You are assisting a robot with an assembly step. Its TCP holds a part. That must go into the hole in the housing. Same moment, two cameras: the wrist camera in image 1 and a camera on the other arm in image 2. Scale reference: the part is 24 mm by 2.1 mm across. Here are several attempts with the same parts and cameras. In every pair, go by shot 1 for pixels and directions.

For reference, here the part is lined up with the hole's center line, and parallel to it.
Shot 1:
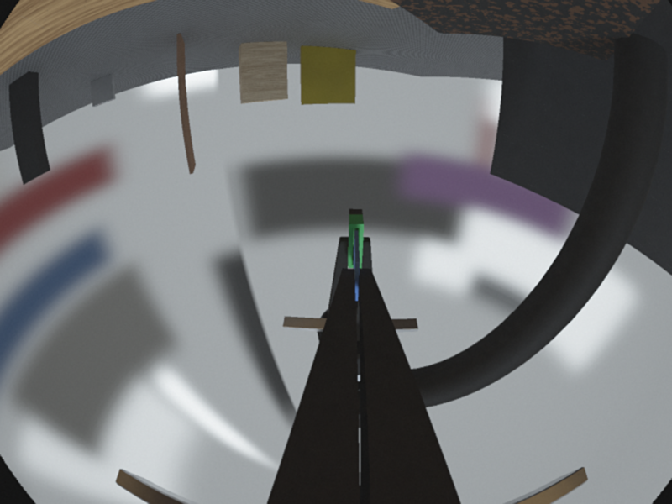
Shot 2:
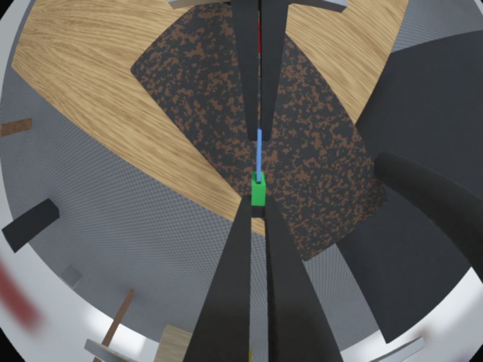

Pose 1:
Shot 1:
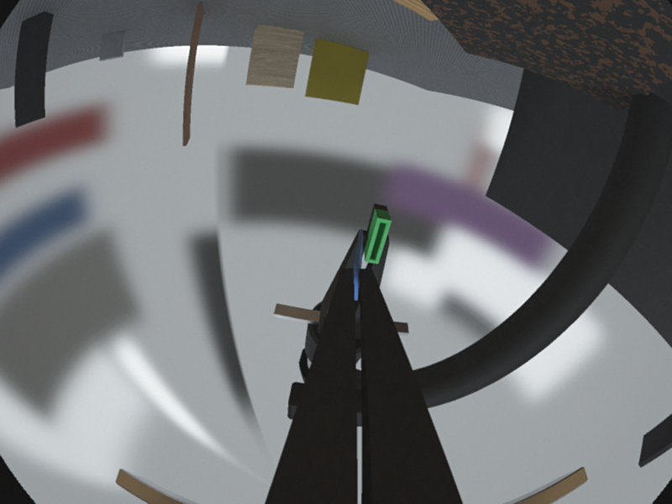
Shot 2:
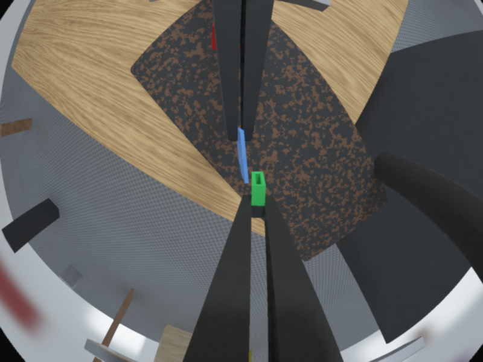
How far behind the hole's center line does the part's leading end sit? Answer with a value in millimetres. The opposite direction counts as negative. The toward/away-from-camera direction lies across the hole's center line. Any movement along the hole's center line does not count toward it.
+0.5
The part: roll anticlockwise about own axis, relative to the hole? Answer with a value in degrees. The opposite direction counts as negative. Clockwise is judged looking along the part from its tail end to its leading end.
+11.3
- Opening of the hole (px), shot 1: (377, 242)

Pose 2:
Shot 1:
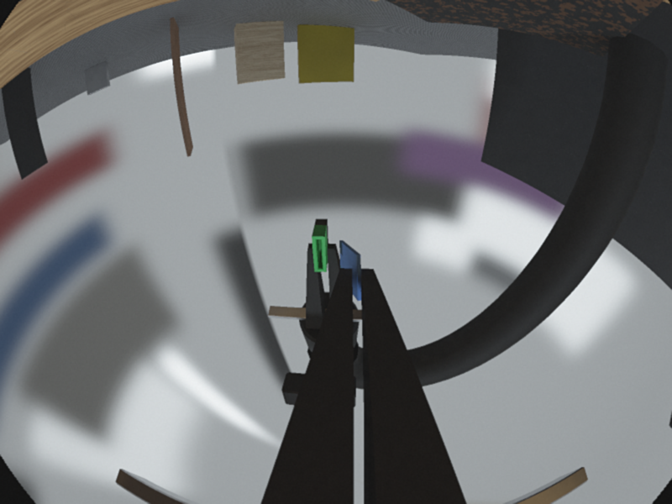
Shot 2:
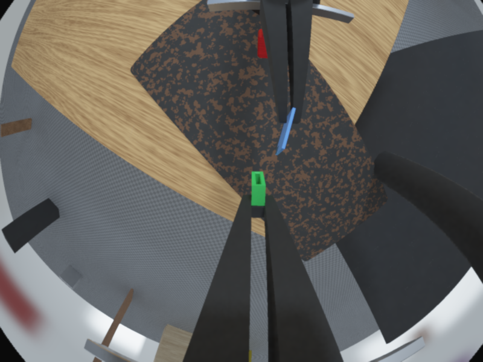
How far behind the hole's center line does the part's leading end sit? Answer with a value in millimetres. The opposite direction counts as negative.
-11.7
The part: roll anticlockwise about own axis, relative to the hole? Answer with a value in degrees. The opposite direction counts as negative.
0.0
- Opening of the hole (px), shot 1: (319, 255)
